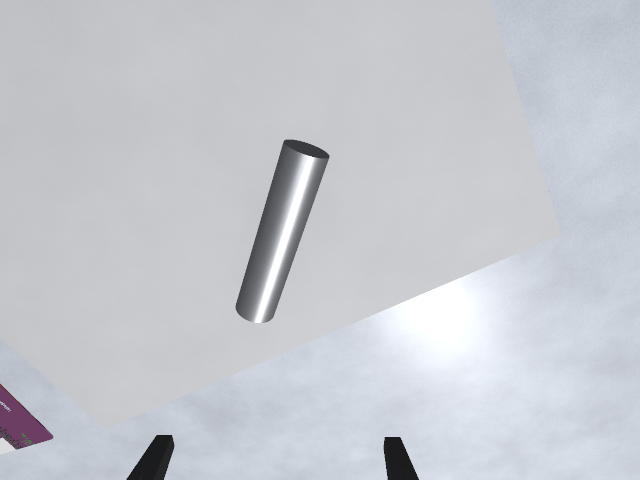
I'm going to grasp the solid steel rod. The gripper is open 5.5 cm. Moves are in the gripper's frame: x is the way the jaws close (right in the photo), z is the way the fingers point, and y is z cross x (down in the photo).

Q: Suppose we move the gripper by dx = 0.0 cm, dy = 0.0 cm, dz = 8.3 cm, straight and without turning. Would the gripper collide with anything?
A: No

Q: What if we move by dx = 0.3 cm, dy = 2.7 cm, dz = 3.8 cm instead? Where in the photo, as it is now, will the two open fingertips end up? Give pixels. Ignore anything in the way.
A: (226, 397) and (372, 398)
